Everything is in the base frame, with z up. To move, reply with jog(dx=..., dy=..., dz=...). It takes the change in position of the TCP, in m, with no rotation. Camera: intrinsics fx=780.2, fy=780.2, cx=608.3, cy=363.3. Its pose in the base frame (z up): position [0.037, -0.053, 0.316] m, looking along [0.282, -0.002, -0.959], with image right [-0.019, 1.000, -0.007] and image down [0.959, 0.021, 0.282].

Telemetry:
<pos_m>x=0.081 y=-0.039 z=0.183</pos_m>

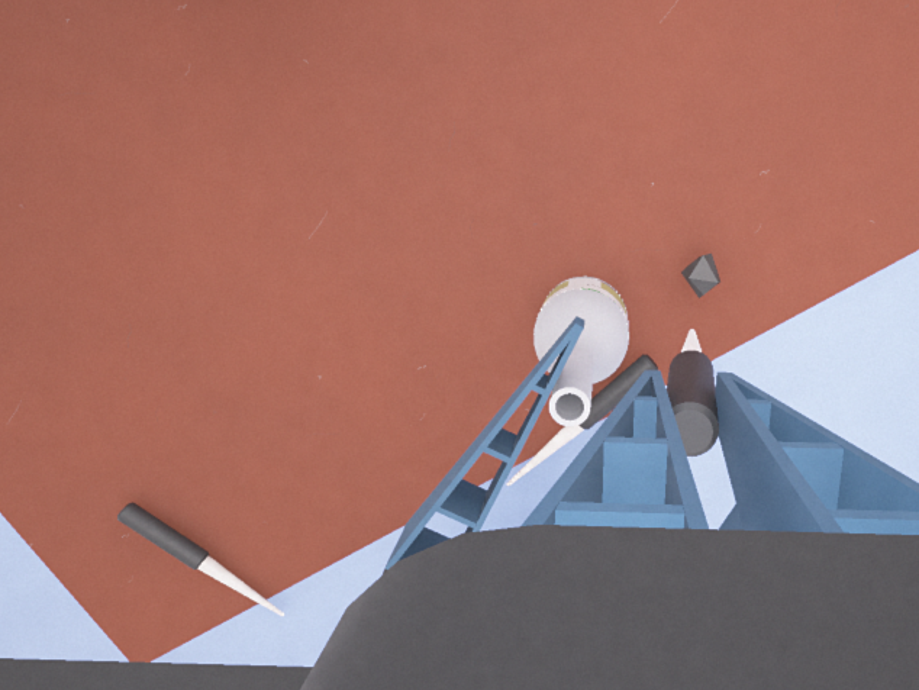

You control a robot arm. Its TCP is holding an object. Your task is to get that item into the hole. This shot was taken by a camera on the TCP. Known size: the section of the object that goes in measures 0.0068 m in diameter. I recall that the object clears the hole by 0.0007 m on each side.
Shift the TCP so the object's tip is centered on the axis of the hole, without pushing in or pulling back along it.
jog(dx=0.024, dy=-0.033, dz=0.000)
